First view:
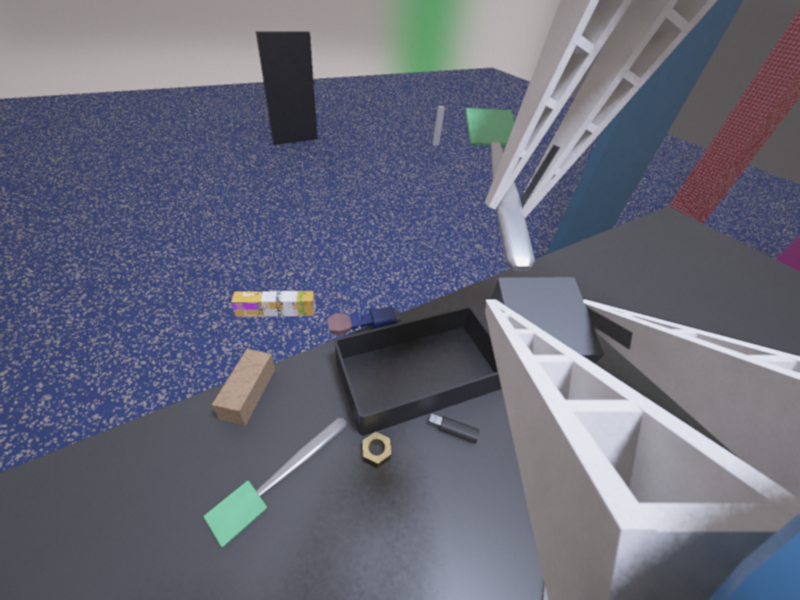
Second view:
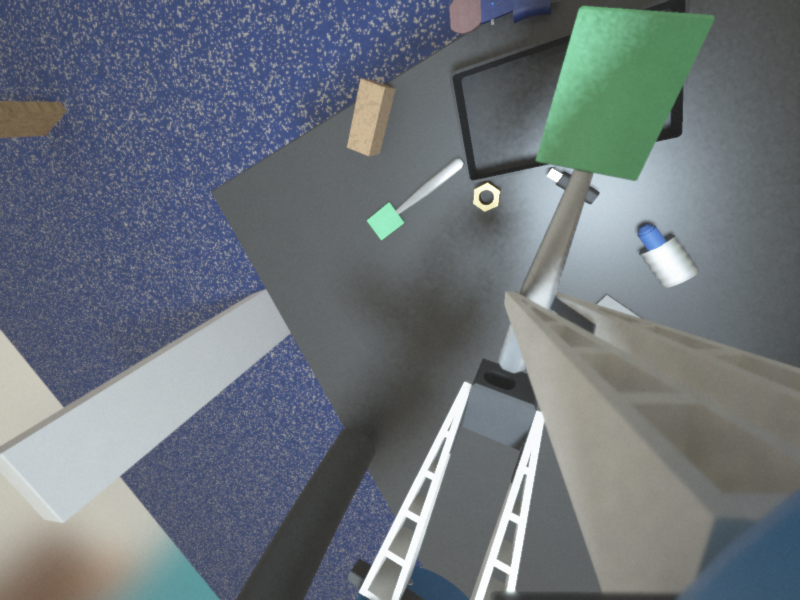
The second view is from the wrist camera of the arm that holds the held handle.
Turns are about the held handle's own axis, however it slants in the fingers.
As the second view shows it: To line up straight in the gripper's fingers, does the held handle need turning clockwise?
no

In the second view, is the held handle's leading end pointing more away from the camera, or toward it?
away

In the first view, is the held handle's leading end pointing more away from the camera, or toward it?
toward

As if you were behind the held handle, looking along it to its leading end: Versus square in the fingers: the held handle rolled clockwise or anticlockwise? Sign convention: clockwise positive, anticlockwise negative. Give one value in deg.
25

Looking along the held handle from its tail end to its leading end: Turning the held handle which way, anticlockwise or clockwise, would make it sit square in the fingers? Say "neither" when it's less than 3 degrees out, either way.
anticlockwise
